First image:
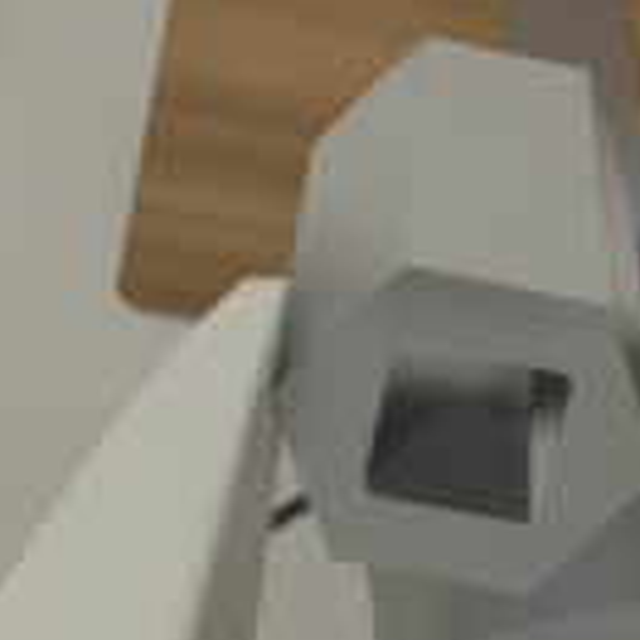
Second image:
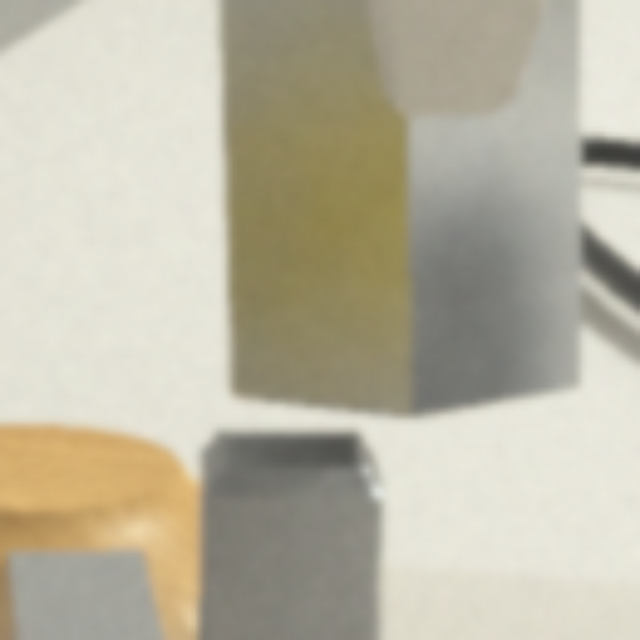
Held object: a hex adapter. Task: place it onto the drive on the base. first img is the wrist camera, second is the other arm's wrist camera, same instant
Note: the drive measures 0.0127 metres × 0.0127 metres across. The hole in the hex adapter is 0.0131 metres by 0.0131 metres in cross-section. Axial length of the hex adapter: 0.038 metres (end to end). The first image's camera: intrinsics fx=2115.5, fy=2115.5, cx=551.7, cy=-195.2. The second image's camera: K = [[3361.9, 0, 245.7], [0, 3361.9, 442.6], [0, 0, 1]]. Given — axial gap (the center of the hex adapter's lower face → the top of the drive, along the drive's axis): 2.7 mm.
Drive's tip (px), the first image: x=585, y=272
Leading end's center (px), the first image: x=474, y=177
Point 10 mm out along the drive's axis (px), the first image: x=591, y=328
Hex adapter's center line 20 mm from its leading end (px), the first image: x=470, y=298
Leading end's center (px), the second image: x=399, y=369
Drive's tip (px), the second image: x=290, y=449
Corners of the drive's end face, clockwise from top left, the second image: x=215, y=428, x=360, y=429, x=369, y=470, x=218, y=469
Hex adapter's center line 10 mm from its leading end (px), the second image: x=397, y=238
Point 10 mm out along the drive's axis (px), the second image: x=293, y=312
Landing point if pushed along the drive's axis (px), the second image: x=398, y=404
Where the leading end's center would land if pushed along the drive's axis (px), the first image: x=474, y=164
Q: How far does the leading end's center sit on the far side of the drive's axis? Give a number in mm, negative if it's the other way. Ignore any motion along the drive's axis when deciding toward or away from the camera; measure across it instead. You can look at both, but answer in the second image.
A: +12.9
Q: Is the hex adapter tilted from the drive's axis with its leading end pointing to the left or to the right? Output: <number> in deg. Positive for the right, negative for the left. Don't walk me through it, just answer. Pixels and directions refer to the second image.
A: +2
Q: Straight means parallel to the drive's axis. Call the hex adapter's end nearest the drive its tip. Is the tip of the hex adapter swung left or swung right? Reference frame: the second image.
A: It's swung right.
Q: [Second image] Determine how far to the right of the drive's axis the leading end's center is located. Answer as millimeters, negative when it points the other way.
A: +7.8
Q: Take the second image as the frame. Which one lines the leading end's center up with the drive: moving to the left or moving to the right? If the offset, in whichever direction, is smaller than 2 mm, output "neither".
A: Left
